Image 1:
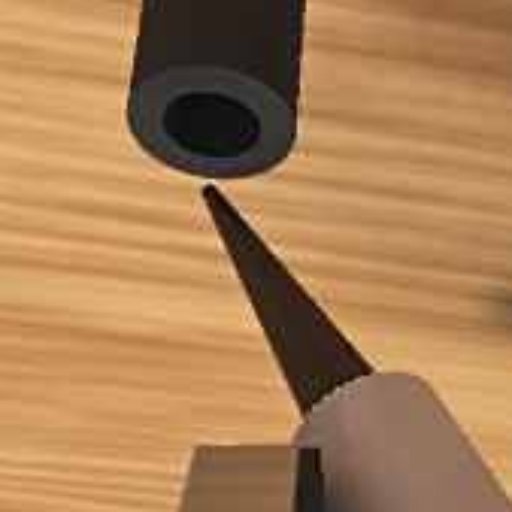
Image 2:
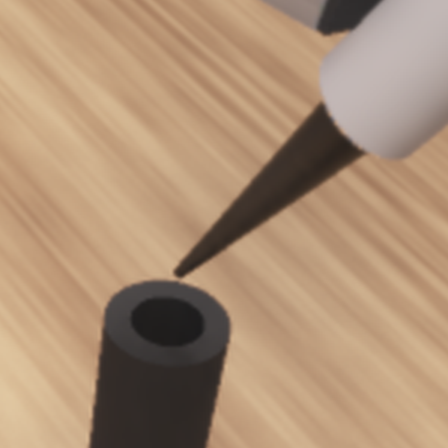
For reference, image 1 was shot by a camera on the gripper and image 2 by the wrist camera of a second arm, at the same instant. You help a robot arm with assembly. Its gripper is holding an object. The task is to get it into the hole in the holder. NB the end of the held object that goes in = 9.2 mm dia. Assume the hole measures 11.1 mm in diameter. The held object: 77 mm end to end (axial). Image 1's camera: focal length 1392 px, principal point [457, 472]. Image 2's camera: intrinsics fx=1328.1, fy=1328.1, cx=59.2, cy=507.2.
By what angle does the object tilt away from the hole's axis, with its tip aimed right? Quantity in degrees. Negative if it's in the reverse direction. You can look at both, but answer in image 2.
-29
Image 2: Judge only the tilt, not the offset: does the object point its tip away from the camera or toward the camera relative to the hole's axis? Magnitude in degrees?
10 degrees away
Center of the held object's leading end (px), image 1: [208, 190]
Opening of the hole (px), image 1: [212, 125]
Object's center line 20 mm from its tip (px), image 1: [281, 304]
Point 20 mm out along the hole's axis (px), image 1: [196, 272]
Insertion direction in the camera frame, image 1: [0.00, -0.89, 0.45]
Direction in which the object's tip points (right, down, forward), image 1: [-0.47, -0.69, 0.55]
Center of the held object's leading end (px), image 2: [178, 273]
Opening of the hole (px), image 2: [167, 321]
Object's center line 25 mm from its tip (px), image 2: [290, 174]
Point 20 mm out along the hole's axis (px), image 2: [185, 210]
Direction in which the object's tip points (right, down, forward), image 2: [-0.50, 0.37, 0.78]
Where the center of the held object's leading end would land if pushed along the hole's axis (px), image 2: [170, 322]
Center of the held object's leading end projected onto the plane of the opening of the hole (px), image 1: [215, 125]
